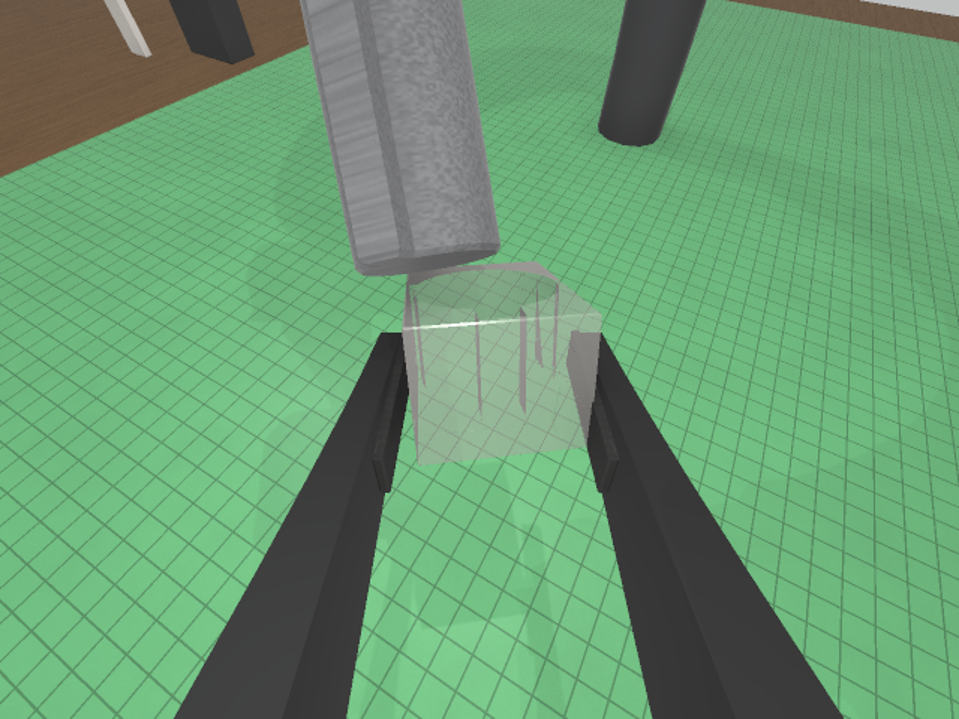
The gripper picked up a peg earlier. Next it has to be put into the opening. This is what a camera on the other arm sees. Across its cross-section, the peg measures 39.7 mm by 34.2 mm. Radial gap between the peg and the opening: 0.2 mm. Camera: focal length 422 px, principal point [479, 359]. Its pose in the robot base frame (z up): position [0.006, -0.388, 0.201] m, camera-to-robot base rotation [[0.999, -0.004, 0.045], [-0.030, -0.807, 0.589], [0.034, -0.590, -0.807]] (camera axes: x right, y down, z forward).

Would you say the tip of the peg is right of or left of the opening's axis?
Left

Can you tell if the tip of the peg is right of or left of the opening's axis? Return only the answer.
Left

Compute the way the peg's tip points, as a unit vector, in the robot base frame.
[0.17, -0.72, -0.68]

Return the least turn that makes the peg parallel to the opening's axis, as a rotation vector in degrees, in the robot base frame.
[17, 7, -3]

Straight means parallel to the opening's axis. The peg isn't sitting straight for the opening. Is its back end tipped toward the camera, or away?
Away

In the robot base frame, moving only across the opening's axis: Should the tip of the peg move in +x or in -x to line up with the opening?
+x

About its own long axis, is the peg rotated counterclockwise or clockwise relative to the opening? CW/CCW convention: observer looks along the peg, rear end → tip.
Clockwise

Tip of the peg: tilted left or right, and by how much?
Right by 7°

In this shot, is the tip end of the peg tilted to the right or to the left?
It's tilted to the right.

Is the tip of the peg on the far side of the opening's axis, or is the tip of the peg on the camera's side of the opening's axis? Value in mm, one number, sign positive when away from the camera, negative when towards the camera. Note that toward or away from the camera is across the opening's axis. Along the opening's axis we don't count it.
1

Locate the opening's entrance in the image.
[485, 286]

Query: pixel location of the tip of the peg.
[430, 264]

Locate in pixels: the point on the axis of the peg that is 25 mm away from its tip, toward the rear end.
[410, 153]

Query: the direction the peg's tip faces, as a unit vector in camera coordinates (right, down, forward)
[0.17, 0.98, 0.13]

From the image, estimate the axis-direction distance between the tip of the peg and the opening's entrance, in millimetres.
6

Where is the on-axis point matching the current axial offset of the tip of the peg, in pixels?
[484, 262]

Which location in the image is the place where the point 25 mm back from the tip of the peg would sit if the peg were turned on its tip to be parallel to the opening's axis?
[420, 145]
